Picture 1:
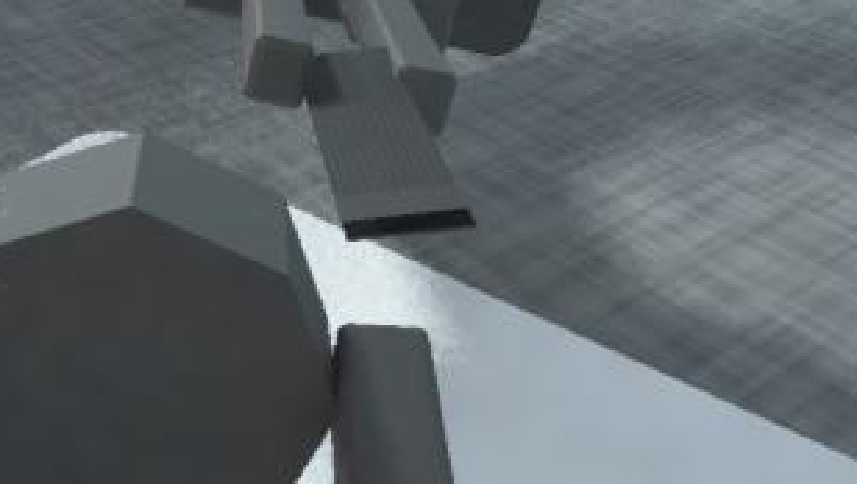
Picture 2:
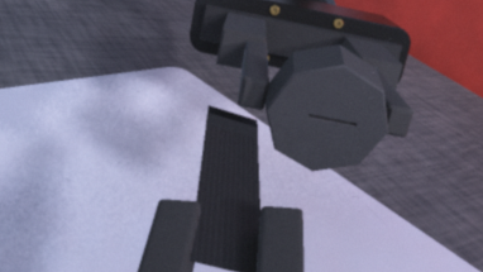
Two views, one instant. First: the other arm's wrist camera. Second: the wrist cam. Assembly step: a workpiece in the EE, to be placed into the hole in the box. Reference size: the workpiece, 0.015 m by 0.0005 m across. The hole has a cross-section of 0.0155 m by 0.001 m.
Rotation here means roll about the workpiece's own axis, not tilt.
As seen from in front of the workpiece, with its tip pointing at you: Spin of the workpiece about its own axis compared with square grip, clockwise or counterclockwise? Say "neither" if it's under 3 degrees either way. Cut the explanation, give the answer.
counterclockwise
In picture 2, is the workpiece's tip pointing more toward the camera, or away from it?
away
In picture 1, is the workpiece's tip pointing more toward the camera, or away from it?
toward
